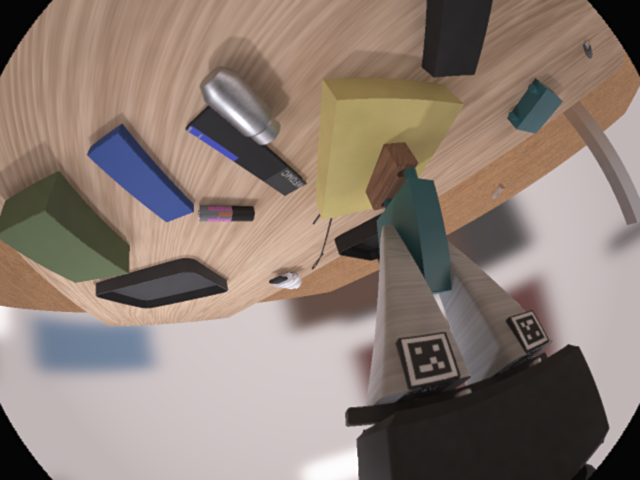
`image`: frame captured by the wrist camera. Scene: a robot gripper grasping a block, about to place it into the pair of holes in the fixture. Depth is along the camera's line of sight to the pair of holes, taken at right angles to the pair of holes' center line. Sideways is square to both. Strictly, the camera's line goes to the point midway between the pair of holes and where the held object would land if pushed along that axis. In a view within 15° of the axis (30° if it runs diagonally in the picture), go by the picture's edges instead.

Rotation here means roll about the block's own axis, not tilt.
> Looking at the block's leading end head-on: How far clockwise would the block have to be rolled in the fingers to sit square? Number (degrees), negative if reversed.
4
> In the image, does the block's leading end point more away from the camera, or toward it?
Away
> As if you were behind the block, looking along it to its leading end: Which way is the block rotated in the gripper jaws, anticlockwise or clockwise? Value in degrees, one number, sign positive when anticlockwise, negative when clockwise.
-4
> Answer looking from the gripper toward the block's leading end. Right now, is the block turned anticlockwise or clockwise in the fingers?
Clockwise
